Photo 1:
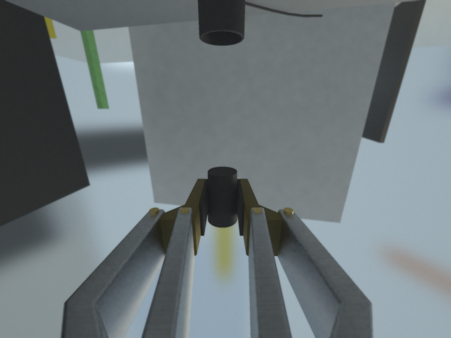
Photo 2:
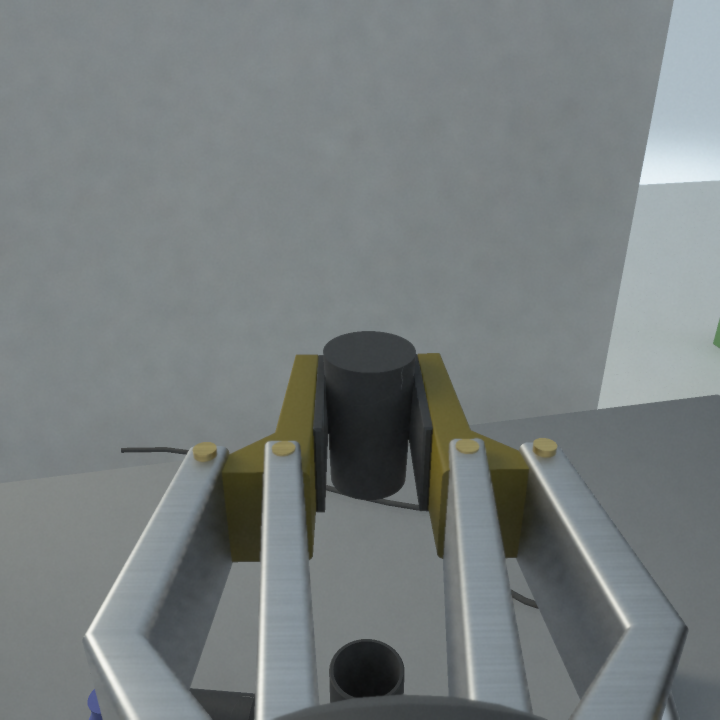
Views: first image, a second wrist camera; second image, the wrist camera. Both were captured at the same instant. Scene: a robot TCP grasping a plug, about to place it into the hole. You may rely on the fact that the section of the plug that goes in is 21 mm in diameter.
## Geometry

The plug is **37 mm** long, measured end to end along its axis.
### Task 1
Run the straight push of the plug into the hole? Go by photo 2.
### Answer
Yes. It's lined up and straight, so push it straight in.
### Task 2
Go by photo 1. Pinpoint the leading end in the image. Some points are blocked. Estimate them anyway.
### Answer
[222, 171]
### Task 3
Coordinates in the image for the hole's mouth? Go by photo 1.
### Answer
[221, 39]
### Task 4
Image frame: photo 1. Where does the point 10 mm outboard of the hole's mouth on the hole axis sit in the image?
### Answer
[221, 60]
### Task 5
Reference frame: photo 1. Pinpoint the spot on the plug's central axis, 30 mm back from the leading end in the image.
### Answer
[222, 209]
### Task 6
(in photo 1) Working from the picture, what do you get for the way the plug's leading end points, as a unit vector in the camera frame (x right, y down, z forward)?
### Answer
[0.00, -0.94, -0.33]
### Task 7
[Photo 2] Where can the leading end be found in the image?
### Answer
[368, 476]
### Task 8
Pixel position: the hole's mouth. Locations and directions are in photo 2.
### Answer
[366, 669]
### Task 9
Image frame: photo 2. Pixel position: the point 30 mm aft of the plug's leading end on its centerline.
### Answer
[369, 376]
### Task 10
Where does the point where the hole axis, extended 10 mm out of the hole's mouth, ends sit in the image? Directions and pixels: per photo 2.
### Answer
[367, 647]
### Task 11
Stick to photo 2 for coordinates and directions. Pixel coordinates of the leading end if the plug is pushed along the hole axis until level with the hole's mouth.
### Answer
[367, 669]
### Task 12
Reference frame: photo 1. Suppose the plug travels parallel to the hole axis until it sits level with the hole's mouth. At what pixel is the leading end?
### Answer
[221, 39]
